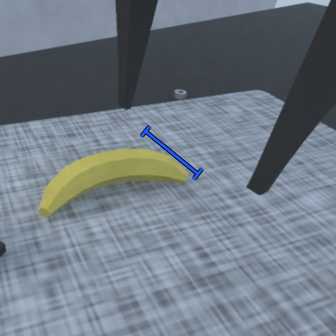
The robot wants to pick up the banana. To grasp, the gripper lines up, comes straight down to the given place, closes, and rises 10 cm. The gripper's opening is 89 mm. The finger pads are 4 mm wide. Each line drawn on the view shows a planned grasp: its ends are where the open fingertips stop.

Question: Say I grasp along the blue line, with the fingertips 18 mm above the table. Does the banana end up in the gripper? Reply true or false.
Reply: false
